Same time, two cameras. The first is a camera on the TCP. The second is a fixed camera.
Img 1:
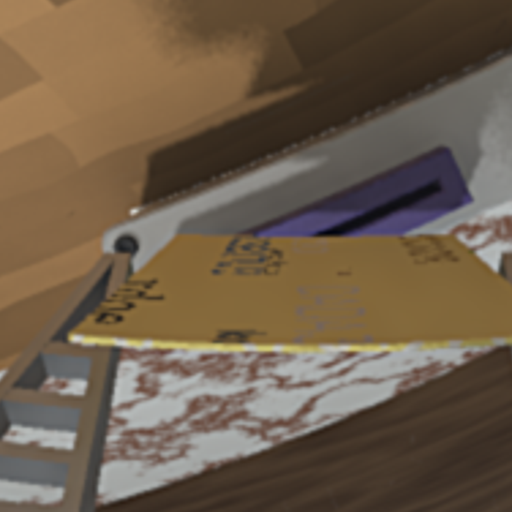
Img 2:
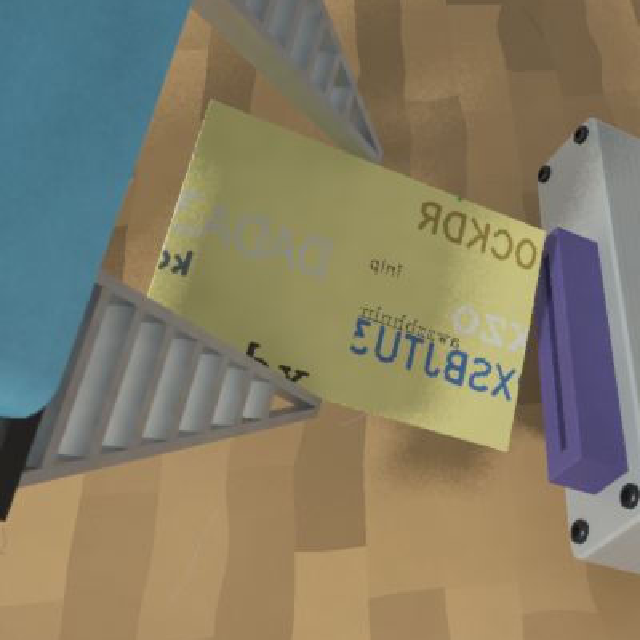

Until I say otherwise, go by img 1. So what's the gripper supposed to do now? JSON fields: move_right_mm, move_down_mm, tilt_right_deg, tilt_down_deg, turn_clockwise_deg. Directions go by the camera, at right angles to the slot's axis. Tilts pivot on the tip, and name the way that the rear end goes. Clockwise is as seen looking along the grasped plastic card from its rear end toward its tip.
{"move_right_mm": -0.2, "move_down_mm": 1.4, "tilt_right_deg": 0, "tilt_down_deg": 0, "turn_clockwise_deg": -24}
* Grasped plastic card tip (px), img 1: (315, 238)
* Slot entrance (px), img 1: (314, 241)
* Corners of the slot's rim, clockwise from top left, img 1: (185, 285), (437, 180), (442, 190), (190, 296)
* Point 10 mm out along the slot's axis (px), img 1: (314, 248)
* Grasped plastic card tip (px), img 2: (527, 337)
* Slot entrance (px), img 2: (552, 344)
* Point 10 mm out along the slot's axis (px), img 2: (516, 332)
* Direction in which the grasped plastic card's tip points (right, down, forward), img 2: [0.84, 0.34, 0.43]
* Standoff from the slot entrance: 6.3 mm
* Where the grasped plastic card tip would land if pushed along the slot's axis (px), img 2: (549, 345)
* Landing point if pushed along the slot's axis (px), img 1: (315, 234)
